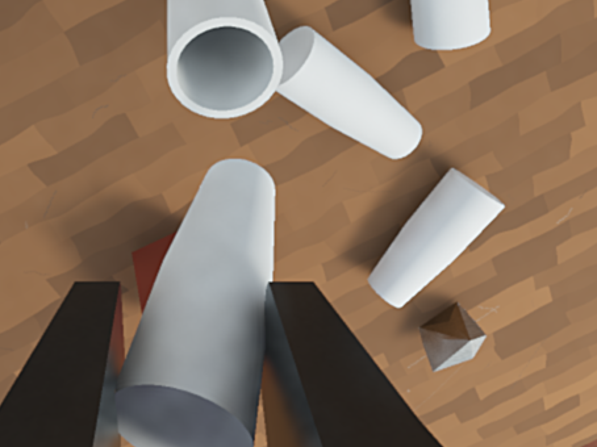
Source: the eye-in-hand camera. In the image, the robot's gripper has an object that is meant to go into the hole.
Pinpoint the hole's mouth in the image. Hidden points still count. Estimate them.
(224, 70)
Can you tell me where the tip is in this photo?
(239, 186)
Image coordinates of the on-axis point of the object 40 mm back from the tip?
(186, 398)
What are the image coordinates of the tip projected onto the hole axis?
(229, 96)
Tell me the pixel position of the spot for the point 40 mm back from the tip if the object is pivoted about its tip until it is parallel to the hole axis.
(273, 410)
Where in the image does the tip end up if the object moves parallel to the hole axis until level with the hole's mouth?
(234, 157)
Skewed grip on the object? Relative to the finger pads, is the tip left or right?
right
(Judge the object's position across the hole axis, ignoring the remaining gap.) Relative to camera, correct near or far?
Near
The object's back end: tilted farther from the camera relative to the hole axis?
no
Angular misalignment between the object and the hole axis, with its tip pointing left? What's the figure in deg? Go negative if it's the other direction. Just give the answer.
-15
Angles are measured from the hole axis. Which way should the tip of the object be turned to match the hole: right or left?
Left
